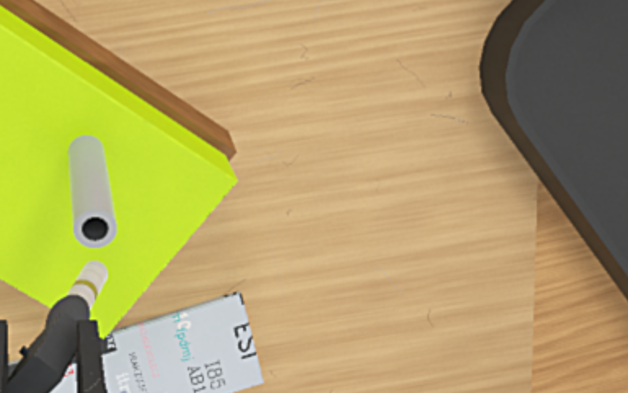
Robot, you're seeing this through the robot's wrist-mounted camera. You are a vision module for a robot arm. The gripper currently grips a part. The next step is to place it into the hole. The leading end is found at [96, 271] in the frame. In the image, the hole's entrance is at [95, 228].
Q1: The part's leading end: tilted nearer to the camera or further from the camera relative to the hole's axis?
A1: Further
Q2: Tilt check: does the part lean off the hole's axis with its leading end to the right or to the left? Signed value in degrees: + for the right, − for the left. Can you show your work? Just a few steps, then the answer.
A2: Leading end at [96, 271]
30 mm back along its center line: [54, 343]
If it were straight, that would be at [105, 350]
The difference has a component of 49.4 px to the left
At about 5.14 px/mm, that's 49.4 / 5.14 = 9.6 mm
Its tail end leans asin(9.6 / 30) = 19° that way, so its leading end points to the right
Answer: 19
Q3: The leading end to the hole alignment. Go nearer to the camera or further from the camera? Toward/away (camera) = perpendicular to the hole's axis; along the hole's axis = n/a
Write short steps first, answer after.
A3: Leading end at [96, 271], hole at [95, 228]
Gap along the axis ≈ 1.0 mm
Pushed straight in, it lands at [95, 268]
Its miss has a component of 39.8 px further from the camera
Scale that way ≈ 3.91 px/mm
Offset = 39.8 / 3.91 = 10.2 mm
Answer: Nearer
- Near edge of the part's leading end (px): [95, 260]
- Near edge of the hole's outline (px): [93, 216]
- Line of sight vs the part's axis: 33°
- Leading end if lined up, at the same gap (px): [95, 230]
